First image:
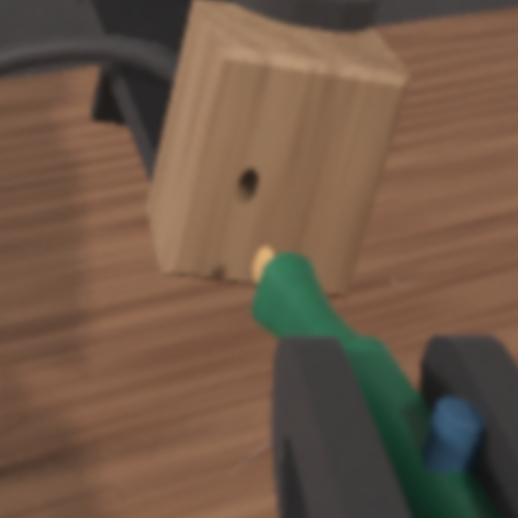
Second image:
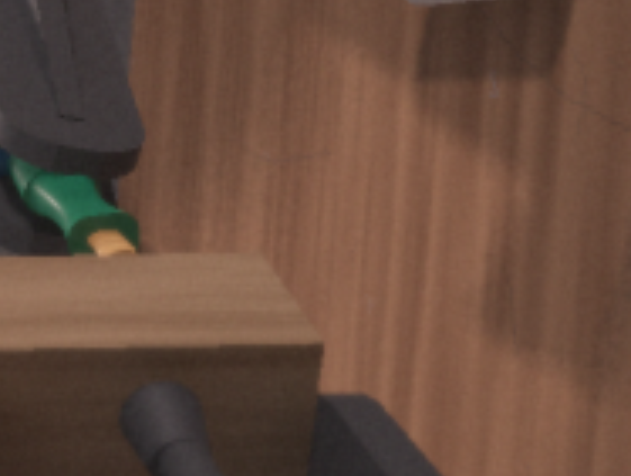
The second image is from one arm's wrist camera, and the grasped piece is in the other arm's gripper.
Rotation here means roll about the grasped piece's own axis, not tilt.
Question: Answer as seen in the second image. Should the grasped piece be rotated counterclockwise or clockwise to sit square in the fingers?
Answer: Clockwise
